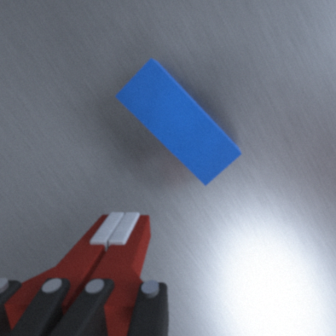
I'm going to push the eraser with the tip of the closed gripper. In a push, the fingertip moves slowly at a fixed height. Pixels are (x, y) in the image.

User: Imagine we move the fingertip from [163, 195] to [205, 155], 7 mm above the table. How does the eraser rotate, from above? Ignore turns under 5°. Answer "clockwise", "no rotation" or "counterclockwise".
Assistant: counterclockwise
